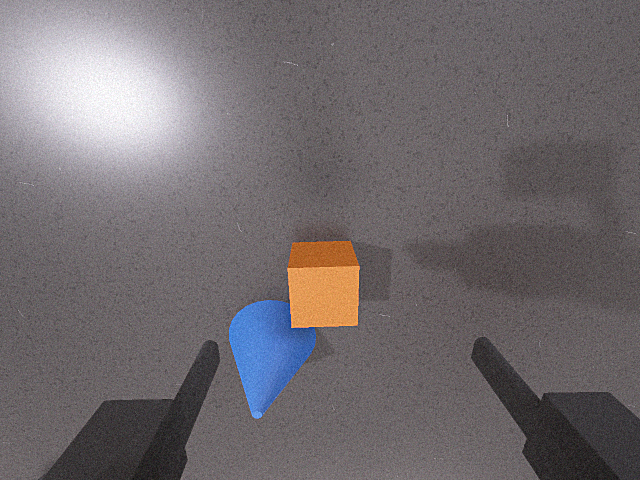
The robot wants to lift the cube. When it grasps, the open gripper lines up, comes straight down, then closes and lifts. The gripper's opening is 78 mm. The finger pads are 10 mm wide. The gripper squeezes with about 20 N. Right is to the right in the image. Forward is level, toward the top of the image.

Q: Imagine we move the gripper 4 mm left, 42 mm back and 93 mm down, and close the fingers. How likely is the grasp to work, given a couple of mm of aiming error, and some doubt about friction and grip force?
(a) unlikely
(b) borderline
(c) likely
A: a
